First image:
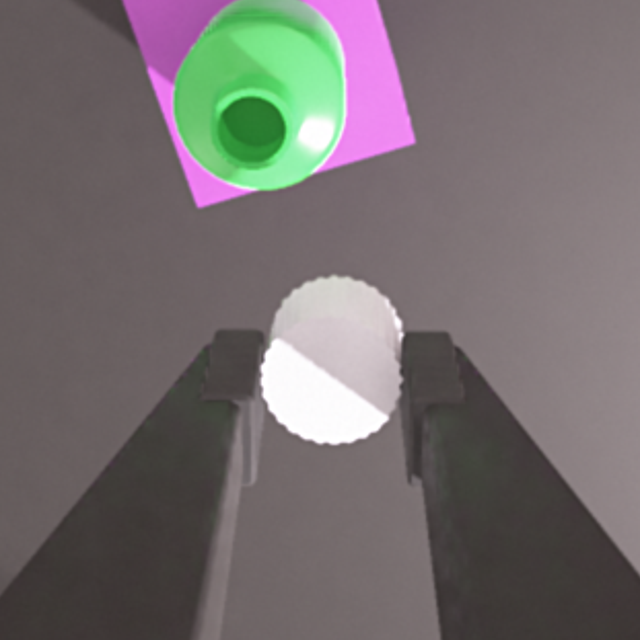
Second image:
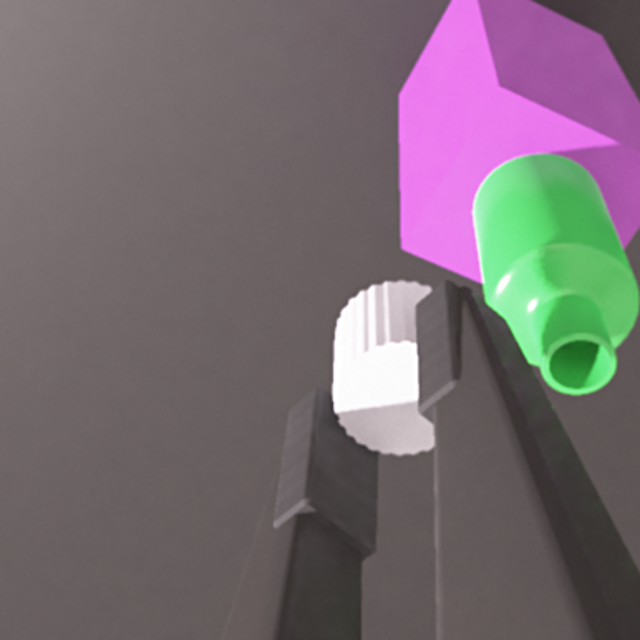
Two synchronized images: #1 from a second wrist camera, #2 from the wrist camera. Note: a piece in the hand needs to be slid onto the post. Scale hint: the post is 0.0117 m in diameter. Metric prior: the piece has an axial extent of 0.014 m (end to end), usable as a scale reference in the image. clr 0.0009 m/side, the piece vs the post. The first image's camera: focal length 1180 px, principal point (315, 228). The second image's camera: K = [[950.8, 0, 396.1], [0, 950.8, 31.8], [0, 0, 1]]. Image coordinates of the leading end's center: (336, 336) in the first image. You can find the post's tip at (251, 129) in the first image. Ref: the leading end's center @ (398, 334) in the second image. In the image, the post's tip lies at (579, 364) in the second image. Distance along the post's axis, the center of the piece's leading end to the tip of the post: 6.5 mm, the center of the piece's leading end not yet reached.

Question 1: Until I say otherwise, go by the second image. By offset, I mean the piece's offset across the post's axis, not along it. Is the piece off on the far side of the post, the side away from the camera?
No
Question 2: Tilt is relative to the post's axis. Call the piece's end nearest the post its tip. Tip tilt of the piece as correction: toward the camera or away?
As correction, the tip should be tilted 2° toward the camera.
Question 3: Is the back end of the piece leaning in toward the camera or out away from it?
toward
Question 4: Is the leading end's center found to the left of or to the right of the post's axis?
left
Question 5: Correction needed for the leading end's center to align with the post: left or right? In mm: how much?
26.0 mm right
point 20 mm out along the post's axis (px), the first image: (240, 169)
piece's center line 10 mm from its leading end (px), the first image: (332, 367)
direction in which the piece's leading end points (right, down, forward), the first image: [0.07, -0.32, 0.94]
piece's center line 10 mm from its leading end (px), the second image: (401, 380)
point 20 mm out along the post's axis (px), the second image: (606, 466)
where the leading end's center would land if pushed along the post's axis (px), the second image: (398, 306)
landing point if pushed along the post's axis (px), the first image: (336, 318)
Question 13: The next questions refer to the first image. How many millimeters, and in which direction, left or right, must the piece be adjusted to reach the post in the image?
14.6 mm, left
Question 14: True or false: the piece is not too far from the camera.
False
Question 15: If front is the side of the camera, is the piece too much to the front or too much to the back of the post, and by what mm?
Too much to the back, 26.4 mm.
